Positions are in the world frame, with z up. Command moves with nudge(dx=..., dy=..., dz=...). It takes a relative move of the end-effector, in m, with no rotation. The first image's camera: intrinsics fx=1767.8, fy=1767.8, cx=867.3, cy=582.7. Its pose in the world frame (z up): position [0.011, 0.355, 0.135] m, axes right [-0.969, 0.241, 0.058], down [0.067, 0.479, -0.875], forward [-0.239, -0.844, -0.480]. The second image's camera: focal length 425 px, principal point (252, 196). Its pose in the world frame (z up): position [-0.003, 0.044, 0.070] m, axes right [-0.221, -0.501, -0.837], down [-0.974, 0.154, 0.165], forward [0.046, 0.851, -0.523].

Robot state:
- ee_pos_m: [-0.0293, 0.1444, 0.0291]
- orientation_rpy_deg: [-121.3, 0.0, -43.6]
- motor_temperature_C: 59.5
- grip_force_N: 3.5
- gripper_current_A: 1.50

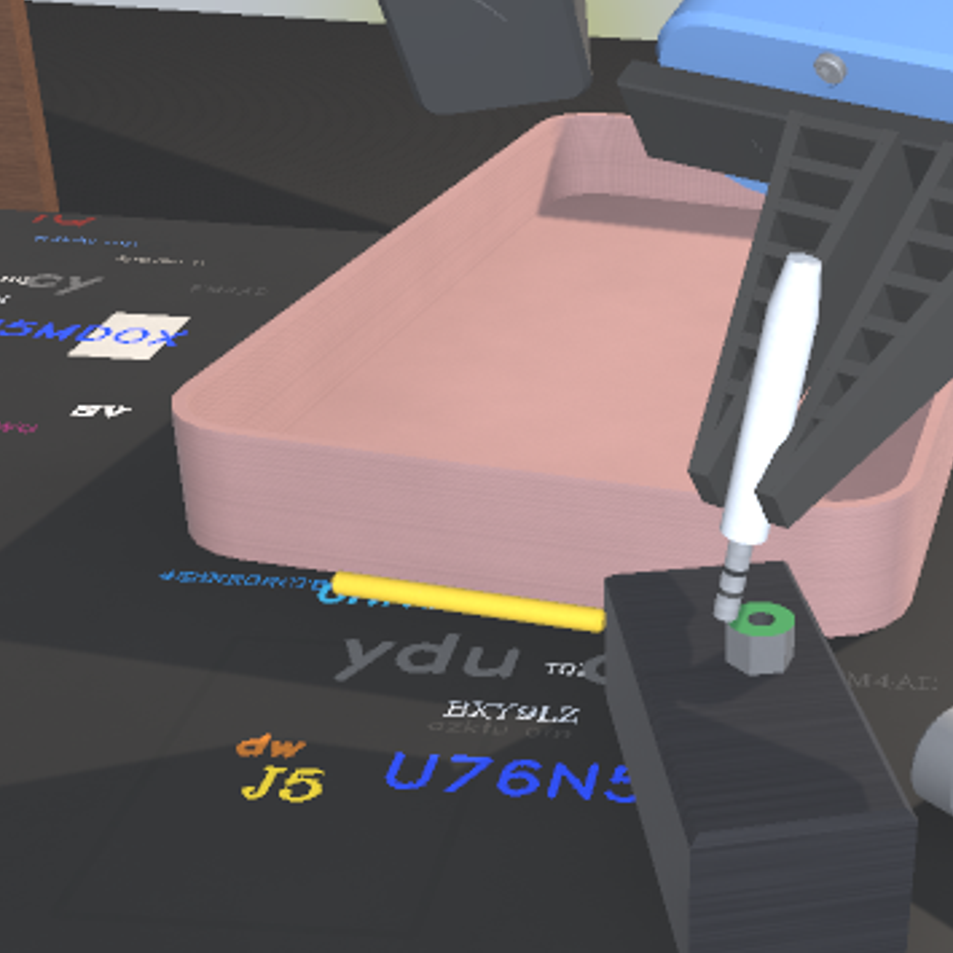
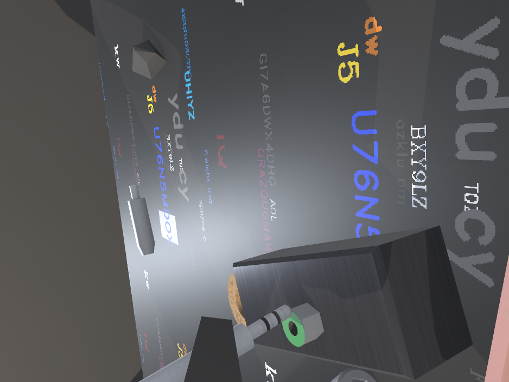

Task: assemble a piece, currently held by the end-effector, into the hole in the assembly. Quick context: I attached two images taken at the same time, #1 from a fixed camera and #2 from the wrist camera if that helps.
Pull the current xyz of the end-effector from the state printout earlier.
[-0.0293, 0.1444, 0.0291]
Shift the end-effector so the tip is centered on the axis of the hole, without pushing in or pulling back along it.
nudge(dx=-0.0052, dy=0.0006, dz=0.0000)
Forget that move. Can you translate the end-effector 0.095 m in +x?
nudge(dx=0.0950, dy=0.0000, dz=0.0000)
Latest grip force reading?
3.5 N
